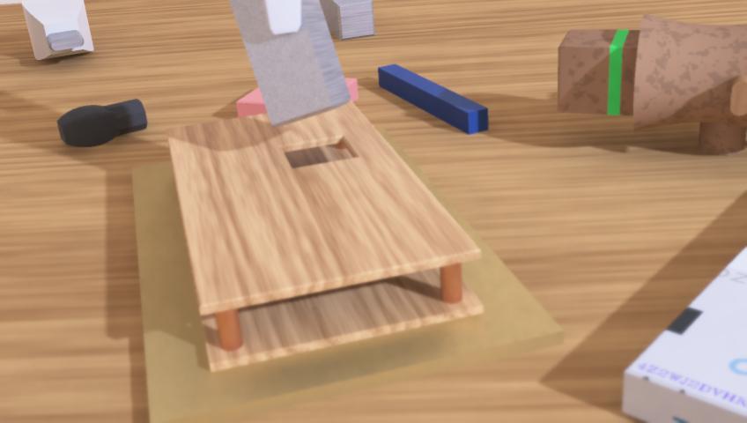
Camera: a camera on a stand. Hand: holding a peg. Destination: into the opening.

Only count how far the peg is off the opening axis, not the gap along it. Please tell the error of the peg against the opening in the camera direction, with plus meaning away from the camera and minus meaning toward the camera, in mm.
-3.3 mm
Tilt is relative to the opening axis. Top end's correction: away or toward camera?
toward
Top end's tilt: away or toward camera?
away
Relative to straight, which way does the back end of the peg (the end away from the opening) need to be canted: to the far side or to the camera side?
Camera side
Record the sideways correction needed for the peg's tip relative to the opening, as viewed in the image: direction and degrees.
Left, 12.3°
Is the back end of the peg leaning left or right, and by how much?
Left, 12.3°
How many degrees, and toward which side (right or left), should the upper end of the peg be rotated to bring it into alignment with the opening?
12.3° to the right
